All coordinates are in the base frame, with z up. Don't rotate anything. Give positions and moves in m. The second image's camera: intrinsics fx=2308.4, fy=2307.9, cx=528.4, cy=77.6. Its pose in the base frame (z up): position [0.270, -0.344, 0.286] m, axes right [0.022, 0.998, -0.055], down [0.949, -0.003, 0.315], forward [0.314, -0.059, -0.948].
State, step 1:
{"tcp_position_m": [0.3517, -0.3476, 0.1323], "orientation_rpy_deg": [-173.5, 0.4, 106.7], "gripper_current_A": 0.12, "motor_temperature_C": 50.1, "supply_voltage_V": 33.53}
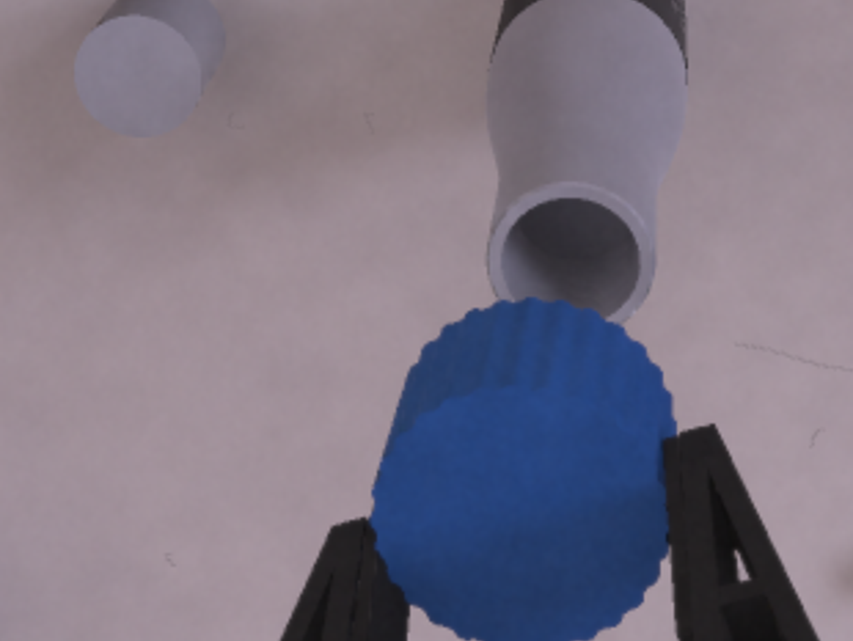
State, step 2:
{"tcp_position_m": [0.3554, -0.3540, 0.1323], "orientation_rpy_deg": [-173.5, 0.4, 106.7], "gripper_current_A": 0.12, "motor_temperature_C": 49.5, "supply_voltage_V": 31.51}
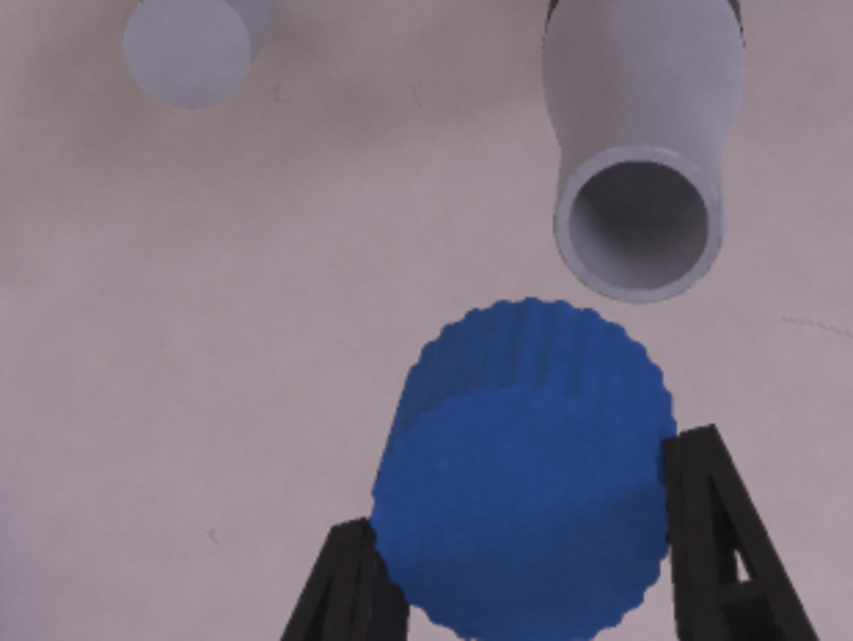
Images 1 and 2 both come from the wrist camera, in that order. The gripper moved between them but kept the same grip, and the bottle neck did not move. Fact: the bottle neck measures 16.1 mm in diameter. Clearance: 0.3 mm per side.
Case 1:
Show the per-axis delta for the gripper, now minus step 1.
[0.0037, -0.0064, 0.0000]

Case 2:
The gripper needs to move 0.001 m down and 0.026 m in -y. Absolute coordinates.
[0.3554, -0.3800, 0.1313]

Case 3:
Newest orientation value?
[-173.5, 0.4, 106.7]
